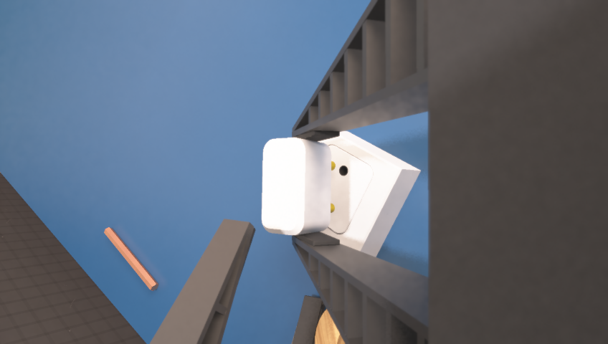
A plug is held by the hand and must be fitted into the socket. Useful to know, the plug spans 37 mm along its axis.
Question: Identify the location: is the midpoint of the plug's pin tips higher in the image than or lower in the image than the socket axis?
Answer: Higher

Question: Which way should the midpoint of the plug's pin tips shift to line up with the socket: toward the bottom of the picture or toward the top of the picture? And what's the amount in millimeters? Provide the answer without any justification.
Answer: 1.0 mm down

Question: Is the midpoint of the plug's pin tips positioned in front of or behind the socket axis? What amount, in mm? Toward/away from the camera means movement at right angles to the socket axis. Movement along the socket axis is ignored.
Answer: 0.7 mm in front

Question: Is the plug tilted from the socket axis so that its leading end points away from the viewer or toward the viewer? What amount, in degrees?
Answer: 0 degrees

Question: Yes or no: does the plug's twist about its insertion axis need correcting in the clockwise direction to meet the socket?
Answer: Yes

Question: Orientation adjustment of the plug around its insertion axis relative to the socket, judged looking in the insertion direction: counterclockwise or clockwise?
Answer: clockwise

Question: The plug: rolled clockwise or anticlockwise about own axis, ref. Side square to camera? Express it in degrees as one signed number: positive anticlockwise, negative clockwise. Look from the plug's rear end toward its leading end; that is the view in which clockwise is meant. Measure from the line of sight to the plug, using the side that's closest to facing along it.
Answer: 0

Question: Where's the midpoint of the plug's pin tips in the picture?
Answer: [331, 186]

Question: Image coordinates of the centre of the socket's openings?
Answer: [334, 189]

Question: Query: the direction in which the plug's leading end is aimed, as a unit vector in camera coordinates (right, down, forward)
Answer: [0.58, 0.04, 0.81]

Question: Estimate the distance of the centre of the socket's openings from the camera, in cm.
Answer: 19.4 cm

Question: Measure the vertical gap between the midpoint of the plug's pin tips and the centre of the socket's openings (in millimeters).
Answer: 3.9

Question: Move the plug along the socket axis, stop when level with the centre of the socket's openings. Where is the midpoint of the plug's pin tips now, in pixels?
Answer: [336, 186]

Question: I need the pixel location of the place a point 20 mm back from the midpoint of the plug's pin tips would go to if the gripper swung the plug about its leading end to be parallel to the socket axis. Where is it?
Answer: [306, 186]

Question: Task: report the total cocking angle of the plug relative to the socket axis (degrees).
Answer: 1
